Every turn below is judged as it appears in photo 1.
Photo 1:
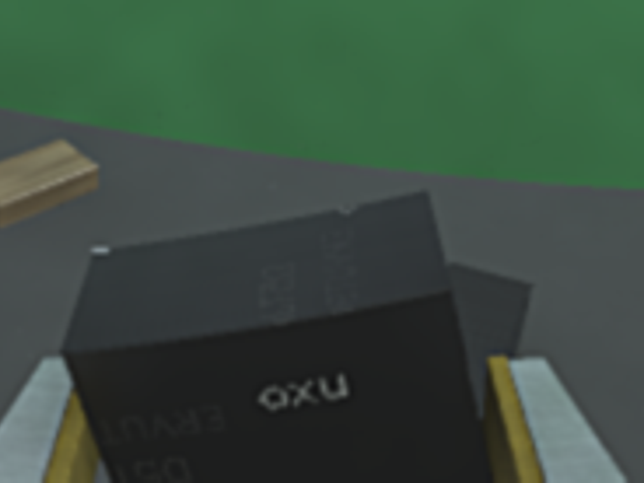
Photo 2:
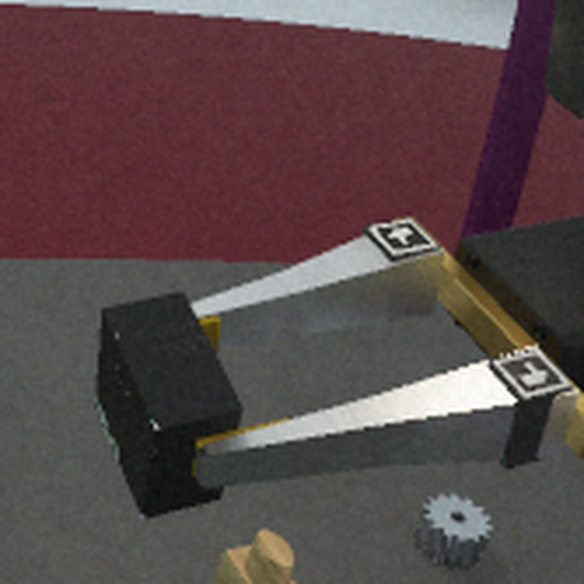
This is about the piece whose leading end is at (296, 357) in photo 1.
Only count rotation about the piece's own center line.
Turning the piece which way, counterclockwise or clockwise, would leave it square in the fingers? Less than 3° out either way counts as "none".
clockwise
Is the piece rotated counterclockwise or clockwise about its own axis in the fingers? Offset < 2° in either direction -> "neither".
counterclockwise
